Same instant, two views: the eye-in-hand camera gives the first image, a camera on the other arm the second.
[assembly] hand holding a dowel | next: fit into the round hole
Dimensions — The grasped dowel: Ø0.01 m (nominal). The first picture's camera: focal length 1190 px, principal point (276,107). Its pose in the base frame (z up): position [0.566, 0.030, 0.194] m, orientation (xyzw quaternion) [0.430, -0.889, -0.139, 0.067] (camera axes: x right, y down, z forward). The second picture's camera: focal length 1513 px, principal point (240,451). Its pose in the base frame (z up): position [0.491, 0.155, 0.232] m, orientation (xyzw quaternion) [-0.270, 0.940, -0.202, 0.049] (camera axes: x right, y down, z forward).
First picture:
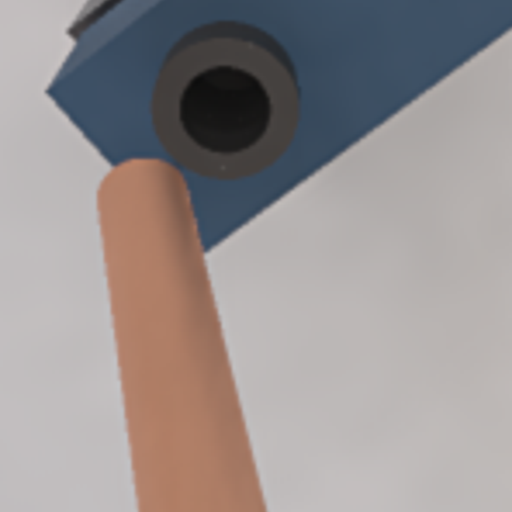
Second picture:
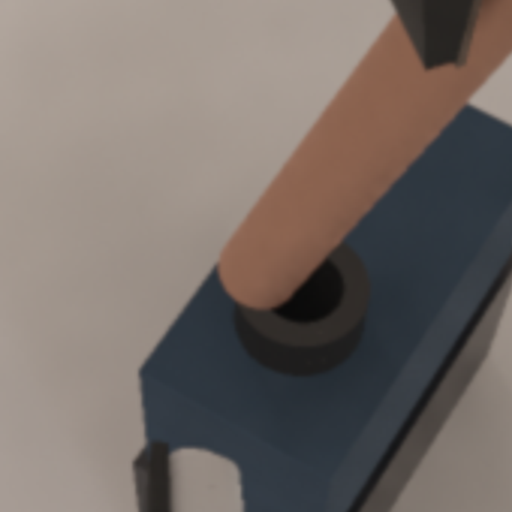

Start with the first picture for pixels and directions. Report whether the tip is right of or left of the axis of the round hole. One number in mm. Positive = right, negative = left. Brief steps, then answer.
Tip at (142,196), round hole at (225,110)
Gap along the axis ≈ 16.3 mm
Pushed straight in, it lands at (156,146)
Its miss has a component of 59.7 px left
Scale that way ≈ 8.22 px/mm
Offset = 59.7 / 8.22 = 7.3 mm
Answer: -7.3
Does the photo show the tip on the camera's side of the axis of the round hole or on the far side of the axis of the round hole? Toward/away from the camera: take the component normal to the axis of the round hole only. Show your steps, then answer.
The first picture: tip at (142,196), round hole at (225,110)
The second picture: tip at (258,269), round hole at (302,286)
Let g be the gap along the axis, d the offset away from the first picture's camera, and s the offset to the right in the first picture
s ≈ -7.3 mm
In the first picture it looks 10.5 mm out along the axis: 0.31 g + 0.95 d + 0.08 s = 10.5
In the second picture it looks 1.4 mm out along the axis: 0.51 g - 0.84 d + 0.2 s = 1.4
Solving: g = 16.1 mm, d = 6.4 mm
Answer: Far side
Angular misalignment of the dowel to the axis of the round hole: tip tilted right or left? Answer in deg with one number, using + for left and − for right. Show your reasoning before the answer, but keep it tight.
Tip at (142,196)
30 mm back along its center line: (179,390)
If it were straight, that would be at (104,328)
The difference has a component of 86.1 px right
At about 11.53 px/mm, that's 86.1 / 11.53 = 7.5 mm
Its rear end leans asin(7.5 / 30) = 14° that way, so its tip points left
Answer: +14
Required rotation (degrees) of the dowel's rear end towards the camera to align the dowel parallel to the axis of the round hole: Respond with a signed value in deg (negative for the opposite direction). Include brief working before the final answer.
Tip at (142,196)
30 mm back along its center line: (179,390)
If it were straight, that would be at (104,328)
The difference has a component of 55.2 px away from the camera
At about 10.18 px/mm, that's 55.2 / 10.18 = 5.4 mm
Its rear end leans asin(5.4 / 30) = 10° that way, so its tip points towards the camera
Answer: +10
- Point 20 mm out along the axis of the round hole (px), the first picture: (217,168)
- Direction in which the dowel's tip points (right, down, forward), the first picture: [-0.20, -0.51, 0.84]
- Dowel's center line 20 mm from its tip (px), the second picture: (312,203)
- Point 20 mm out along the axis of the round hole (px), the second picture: (311,202)
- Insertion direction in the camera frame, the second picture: [-0.02, 0.41, 0.91]
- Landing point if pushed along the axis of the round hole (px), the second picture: (254,334)
